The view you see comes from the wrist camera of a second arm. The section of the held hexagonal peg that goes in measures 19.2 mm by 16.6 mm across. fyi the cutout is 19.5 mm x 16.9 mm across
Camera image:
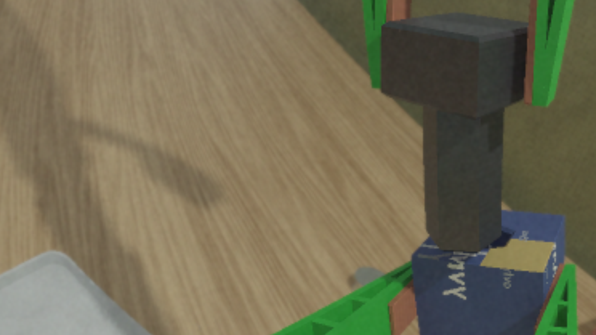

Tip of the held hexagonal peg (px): (463, 237)
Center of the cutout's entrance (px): (478, 235)
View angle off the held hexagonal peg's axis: 60°
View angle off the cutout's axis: 66°
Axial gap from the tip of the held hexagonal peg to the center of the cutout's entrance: 0.0066 m
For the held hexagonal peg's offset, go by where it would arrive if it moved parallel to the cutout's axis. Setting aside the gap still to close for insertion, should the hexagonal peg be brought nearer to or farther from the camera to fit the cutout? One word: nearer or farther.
farther
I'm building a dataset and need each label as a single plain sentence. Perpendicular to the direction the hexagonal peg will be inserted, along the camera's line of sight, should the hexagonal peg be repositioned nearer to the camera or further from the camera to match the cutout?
It should be repositioned further from the camera.
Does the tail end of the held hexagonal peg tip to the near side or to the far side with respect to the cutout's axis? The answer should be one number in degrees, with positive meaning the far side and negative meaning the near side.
-6
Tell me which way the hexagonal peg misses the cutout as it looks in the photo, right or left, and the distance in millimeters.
Left, 4.2 millimeters
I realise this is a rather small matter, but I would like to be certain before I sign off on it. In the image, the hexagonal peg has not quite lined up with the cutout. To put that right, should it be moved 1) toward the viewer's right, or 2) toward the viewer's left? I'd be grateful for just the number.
1
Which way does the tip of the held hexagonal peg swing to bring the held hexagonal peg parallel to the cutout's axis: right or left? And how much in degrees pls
Right, 1°
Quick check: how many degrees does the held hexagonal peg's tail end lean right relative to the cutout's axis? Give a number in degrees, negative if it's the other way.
1
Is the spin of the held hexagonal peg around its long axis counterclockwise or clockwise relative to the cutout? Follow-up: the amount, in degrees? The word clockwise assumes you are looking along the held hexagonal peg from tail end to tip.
Clockwise, 18°
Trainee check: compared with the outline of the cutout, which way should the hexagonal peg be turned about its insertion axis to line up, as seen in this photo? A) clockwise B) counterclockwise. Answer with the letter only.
B
